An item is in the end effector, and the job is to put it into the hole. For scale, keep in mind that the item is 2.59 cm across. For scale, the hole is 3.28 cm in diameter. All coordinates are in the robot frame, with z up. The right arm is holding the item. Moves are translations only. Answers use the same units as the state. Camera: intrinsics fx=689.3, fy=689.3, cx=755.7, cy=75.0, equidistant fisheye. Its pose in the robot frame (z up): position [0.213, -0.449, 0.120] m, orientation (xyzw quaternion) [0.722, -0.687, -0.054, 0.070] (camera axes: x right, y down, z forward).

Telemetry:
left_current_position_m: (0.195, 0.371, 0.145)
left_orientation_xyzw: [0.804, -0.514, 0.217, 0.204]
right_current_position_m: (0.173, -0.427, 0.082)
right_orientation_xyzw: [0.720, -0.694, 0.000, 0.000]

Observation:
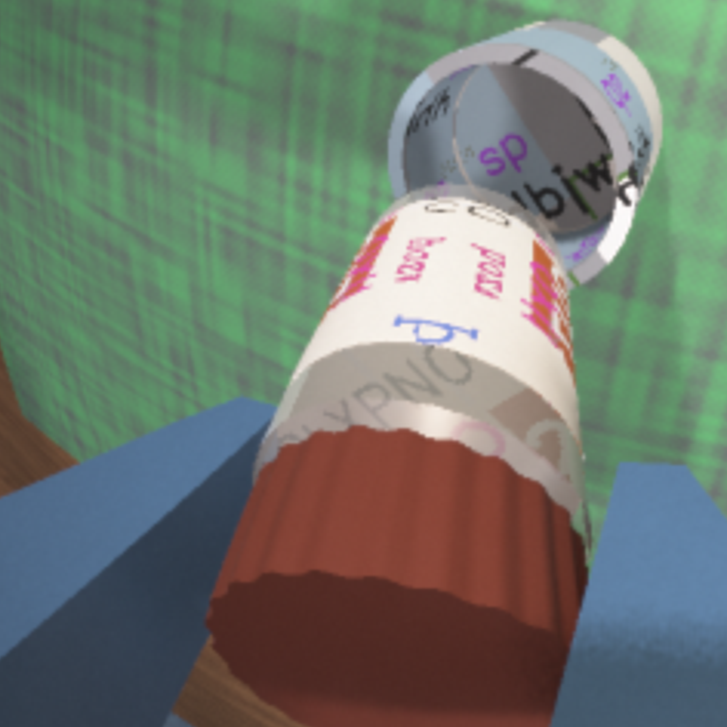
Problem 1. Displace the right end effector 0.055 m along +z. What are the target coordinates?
(0.173, -0.427, 0.137)
